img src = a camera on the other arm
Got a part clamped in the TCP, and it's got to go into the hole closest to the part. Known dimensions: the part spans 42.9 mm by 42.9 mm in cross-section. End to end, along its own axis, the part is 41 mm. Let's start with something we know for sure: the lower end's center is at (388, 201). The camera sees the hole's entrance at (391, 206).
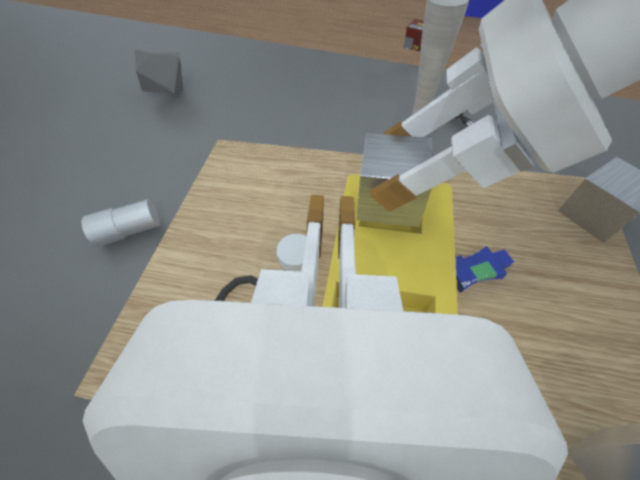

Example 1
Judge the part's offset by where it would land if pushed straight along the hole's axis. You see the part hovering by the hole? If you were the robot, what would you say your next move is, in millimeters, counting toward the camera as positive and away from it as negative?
-5.9 mm

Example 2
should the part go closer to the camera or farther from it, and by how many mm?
farther from the camera, 5.9 mm

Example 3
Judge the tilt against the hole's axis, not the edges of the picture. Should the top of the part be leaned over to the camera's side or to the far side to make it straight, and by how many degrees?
To the camera's side, 3 degrees.

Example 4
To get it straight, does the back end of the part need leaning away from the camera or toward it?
Toward the camera

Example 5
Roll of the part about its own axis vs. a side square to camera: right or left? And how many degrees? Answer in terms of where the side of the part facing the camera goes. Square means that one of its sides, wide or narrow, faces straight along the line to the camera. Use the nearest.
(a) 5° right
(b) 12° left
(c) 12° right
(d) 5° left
a

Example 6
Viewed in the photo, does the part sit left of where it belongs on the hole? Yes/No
Yes

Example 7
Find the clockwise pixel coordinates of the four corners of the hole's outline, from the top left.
(365, 181), (422, 187), (422, 234), (358, 226)

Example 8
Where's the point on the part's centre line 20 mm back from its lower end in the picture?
(392, 180)

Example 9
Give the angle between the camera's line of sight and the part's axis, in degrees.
45

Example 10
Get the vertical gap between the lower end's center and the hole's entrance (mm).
11.5

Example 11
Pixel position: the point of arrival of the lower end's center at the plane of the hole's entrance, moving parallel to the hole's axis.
(386, 211)
